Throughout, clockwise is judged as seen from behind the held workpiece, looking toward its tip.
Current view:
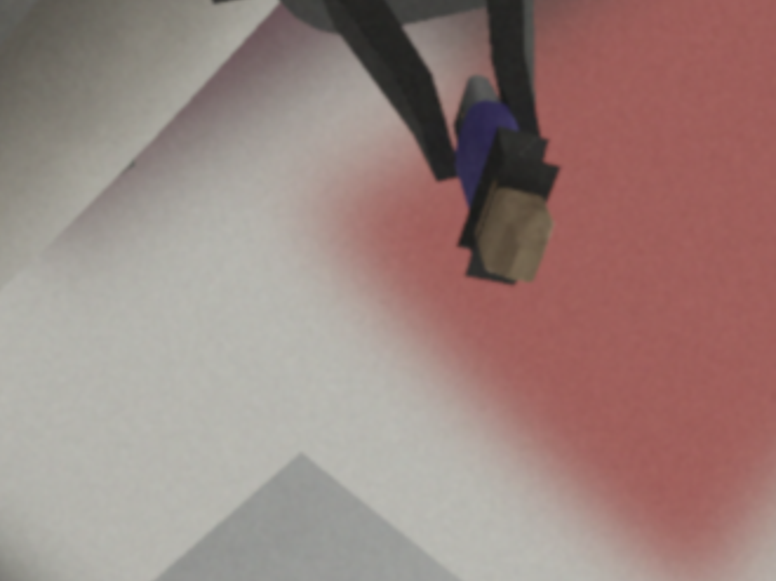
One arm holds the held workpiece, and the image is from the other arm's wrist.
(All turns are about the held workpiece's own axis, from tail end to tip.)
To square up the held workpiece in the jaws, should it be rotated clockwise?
yes
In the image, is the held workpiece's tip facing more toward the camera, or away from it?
toward
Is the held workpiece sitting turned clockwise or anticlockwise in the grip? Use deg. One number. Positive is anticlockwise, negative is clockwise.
30
